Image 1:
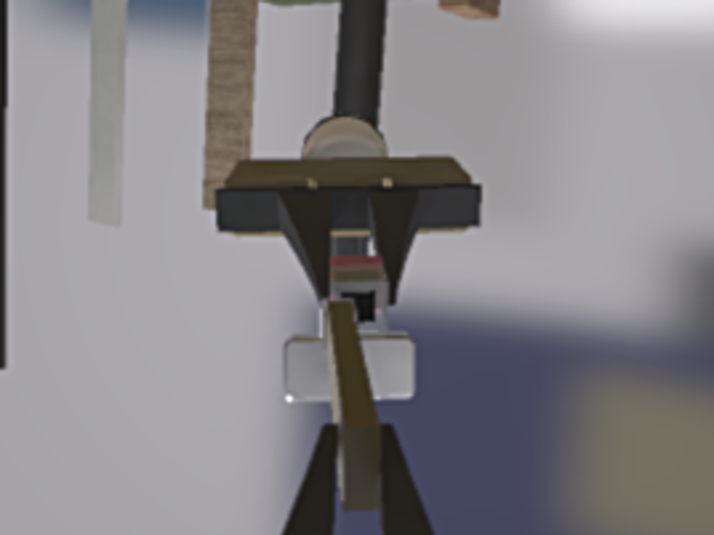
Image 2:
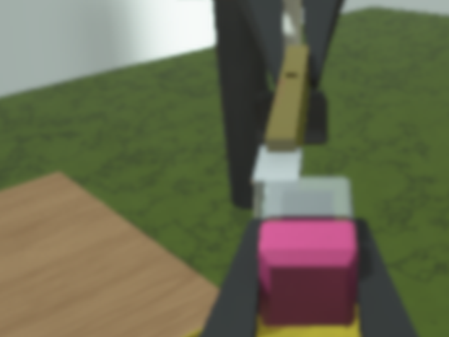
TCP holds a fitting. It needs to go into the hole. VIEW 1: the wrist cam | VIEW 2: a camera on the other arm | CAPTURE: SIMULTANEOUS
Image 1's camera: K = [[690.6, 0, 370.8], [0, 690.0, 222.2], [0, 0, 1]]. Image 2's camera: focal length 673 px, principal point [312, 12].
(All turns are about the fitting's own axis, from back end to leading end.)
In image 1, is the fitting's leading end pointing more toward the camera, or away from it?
Away
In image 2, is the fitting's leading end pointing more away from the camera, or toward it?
Toward
